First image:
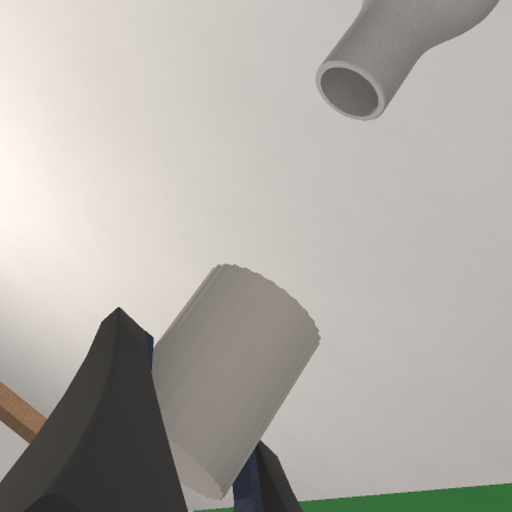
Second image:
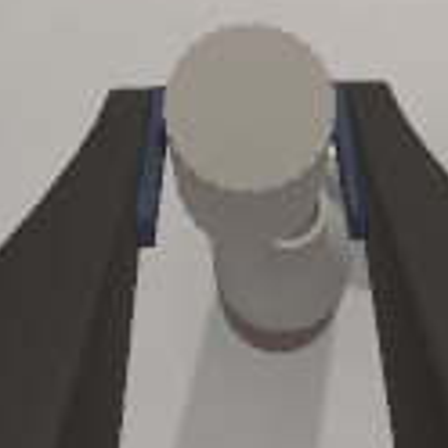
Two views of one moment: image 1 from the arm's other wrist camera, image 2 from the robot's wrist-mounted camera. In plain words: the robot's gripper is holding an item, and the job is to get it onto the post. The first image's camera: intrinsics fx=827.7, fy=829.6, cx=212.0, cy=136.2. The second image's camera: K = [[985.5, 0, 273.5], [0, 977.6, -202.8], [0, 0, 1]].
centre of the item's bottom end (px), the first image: (263, 307)
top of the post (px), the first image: (349, 92)
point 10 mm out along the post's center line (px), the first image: (328, 121)
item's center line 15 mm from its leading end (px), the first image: (218, 374)
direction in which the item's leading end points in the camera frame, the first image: [0.56, -0.67, 0.50]
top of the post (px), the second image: (286, 204)
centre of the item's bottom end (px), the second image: (249, 171)
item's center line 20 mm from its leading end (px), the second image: (249, 130)
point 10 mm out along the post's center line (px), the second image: (287, 192)
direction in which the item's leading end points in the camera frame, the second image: [-0.02, 0.60, 0.80]
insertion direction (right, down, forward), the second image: [-0.01, 0.59, 0.81]
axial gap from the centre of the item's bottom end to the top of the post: 56.3 mm
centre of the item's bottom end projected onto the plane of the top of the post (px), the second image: (251, 245)
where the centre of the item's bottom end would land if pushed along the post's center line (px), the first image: (394, 107)

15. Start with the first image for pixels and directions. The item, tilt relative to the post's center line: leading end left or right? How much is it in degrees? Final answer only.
1° right

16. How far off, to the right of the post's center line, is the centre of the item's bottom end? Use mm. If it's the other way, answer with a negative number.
10.1

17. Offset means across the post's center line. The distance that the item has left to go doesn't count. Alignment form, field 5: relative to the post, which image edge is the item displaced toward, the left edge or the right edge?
Right edge

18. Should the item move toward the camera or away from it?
away

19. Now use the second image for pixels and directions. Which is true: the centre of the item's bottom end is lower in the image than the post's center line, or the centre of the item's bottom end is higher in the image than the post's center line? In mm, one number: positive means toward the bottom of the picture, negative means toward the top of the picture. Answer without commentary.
8.1

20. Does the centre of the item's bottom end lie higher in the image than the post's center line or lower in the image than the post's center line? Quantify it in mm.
8.1 mm lower
